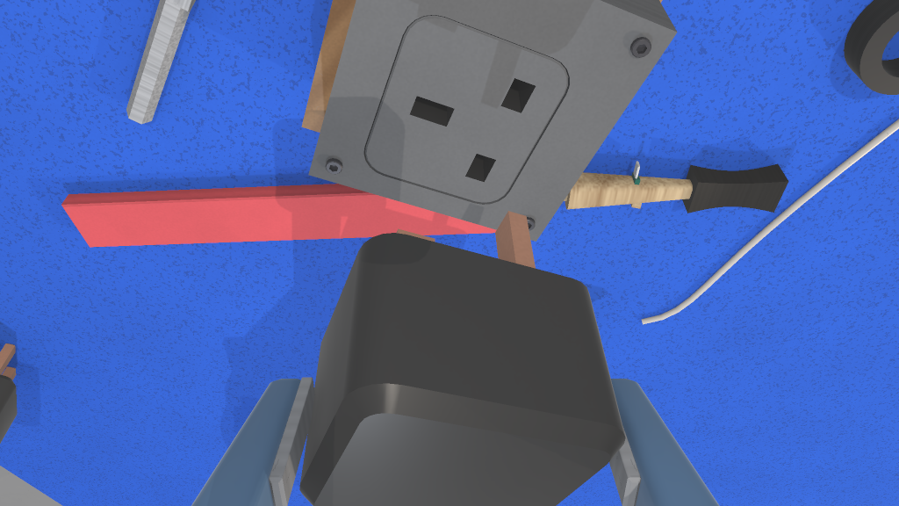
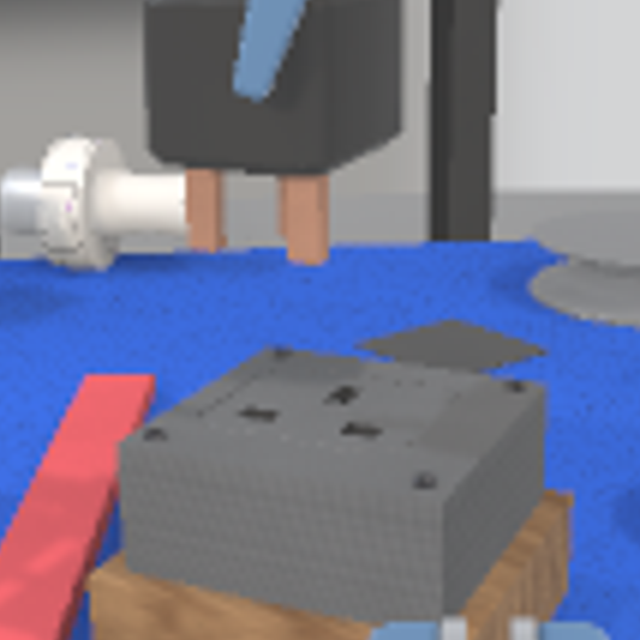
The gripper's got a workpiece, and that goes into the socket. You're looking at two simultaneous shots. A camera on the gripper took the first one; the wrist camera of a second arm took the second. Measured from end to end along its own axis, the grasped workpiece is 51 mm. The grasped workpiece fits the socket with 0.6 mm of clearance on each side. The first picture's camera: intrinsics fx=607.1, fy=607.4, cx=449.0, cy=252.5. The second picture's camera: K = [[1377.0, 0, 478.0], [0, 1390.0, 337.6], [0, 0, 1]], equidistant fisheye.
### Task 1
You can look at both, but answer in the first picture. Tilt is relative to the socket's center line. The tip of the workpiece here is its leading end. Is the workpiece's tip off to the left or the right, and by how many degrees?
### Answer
The left, 2°

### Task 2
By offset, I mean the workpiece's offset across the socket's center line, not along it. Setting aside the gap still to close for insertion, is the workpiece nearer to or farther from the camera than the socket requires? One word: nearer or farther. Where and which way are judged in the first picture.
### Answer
farther

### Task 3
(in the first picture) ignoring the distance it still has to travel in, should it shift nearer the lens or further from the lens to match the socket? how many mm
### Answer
nearer the lens, 9.8 mm

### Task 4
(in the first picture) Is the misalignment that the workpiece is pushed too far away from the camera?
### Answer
Yes

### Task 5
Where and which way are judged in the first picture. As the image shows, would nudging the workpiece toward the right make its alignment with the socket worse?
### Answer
No

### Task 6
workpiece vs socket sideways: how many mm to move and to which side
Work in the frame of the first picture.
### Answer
3.2 mm, right
